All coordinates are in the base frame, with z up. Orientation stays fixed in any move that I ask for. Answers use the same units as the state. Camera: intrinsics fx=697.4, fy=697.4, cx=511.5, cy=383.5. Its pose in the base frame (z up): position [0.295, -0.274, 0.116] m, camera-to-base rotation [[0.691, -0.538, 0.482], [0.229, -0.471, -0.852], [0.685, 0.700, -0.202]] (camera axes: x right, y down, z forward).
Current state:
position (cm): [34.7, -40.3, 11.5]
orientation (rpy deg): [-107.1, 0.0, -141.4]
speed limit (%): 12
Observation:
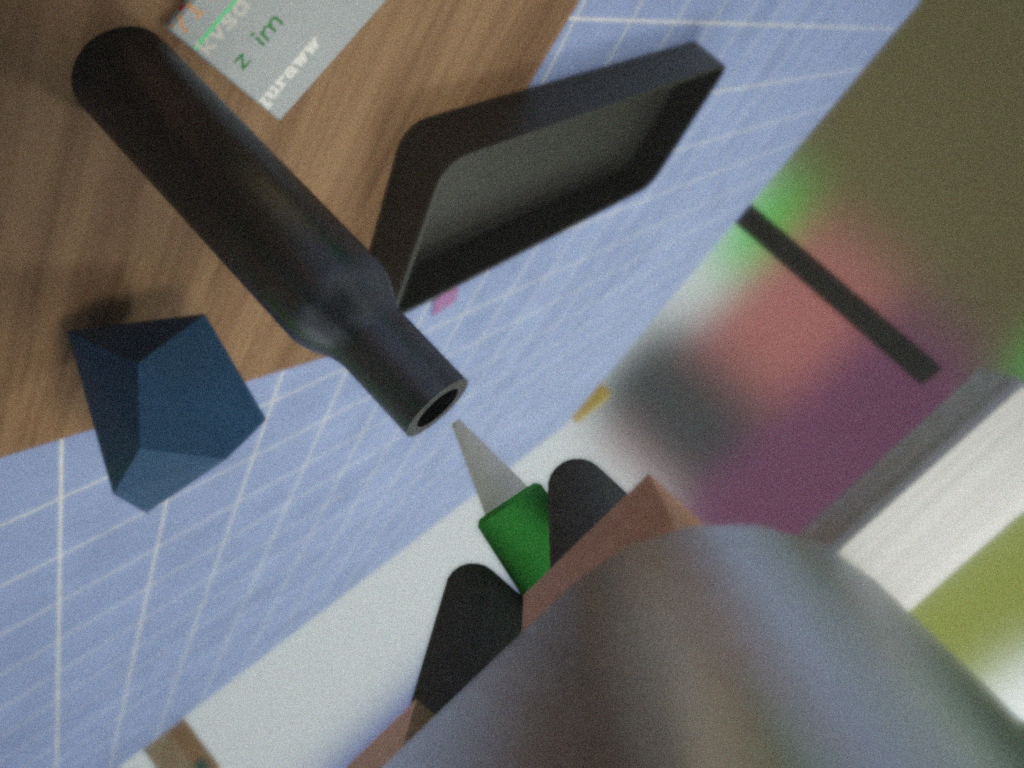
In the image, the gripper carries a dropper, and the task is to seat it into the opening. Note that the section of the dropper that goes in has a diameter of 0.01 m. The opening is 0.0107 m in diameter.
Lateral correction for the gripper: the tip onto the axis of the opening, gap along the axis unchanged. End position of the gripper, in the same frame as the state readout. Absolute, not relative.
[34.7, -40.4, 11.5]
